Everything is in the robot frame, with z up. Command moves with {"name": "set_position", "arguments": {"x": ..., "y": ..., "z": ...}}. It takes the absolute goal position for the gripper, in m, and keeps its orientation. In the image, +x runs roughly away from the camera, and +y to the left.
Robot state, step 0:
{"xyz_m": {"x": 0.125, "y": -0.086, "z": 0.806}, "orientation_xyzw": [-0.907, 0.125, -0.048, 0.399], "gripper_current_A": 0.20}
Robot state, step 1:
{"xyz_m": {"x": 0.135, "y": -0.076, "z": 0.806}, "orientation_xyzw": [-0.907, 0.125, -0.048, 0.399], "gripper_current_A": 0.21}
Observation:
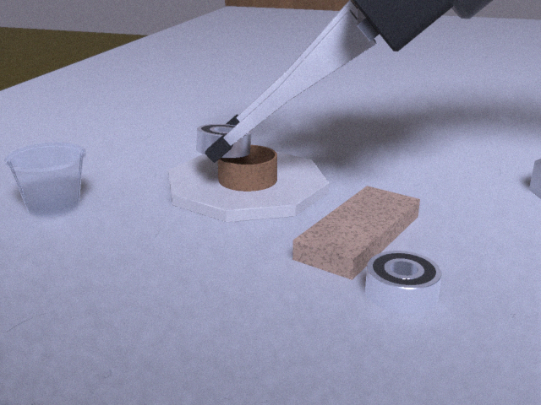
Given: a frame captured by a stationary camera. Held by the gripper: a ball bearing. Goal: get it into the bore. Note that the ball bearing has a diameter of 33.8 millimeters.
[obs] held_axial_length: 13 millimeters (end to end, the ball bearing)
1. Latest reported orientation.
[-0.907, 0.125, -0.048, 0.399]

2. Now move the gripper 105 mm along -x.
{"name": "set_position", "arguments": {"x": 0.030, "y": -0.076, "z": 0.806}}
